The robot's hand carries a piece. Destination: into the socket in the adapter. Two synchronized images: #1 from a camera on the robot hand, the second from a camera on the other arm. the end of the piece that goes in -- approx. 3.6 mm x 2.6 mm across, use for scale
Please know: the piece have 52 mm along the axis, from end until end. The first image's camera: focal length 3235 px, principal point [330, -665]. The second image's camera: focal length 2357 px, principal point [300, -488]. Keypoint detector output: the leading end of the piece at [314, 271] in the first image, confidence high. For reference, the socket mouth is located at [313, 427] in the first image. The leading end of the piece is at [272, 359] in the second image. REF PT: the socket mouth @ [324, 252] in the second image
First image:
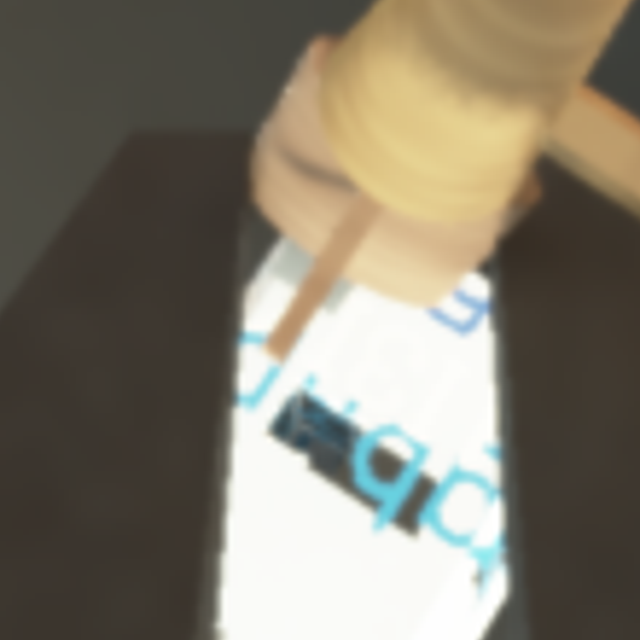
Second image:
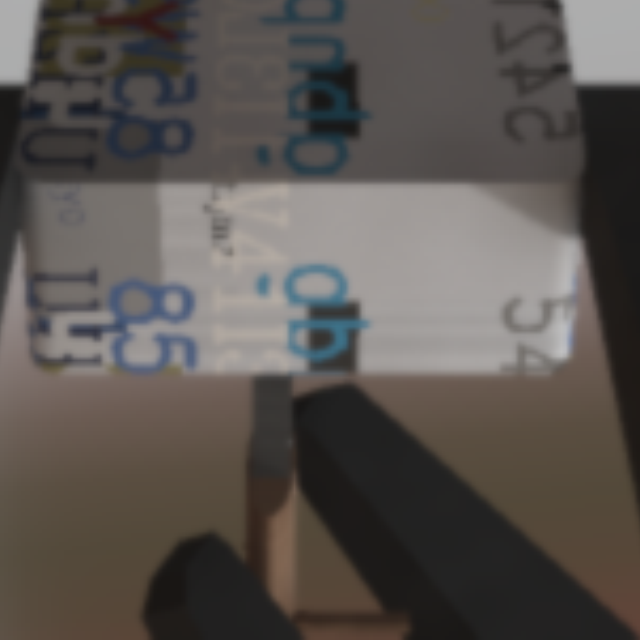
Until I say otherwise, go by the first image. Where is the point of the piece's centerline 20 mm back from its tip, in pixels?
[393, 163]
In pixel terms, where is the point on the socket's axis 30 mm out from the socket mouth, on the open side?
[306, 221]
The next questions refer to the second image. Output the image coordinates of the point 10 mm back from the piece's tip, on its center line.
[271, 487]
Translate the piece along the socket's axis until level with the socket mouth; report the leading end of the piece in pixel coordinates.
[271, 229]
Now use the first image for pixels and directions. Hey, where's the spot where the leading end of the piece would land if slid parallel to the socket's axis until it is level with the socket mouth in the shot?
[316, 347]
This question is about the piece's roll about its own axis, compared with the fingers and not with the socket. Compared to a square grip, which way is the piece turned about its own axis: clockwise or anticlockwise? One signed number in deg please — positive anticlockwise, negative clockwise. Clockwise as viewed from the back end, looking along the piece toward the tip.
-31.4
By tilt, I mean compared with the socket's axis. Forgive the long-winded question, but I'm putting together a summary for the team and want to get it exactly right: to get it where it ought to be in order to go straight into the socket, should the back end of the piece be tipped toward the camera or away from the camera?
Away
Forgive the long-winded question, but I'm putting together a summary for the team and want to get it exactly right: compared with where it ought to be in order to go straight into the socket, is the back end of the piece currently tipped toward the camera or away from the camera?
Toward
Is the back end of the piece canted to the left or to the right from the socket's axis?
right
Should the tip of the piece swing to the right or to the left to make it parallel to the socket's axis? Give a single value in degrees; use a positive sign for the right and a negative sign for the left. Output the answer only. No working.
+9.7
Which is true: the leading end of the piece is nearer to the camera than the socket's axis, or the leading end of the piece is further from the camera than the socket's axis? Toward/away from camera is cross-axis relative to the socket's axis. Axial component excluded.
further
